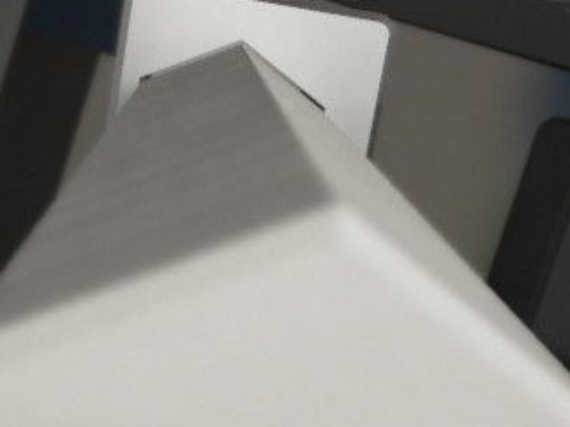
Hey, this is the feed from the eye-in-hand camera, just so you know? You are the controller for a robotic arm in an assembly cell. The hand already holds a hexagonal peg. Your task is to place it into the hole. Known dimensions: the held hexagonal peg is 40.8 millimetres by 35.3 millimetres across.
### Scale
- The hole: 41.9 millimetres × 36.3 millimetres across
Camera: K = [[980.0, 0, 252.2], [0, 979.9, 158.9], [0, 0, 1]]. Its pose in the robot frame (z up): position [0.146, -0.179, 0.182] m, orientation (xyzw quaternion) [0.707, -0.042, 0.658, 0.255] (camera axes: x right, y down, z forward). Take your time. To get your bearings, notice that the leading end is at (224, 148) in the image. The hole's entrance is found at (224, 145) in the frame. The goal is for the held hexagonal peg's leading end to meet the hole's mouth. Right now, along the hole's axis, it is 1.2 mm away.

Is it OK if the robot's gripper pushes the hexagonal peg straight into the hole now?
Yes. It's lined up and straight, so guide it straight in.

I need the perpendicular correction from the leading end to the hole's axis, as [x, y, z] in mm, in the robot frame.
[0.1, 0.3, 0.0]

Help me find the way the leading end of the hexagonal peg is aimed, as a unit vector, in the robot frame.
[0.96, -0.27, -0.10]
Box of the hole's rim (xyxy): [125, 43, 322, 244]
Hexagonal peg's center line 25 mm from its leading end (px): (226, 171)
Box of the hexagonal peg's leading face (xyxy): [134, 55, 314, 238]
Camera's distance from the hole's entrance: 19.1 cm
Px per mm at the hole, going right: 5.1
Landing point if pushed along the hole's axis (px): (224, 147)
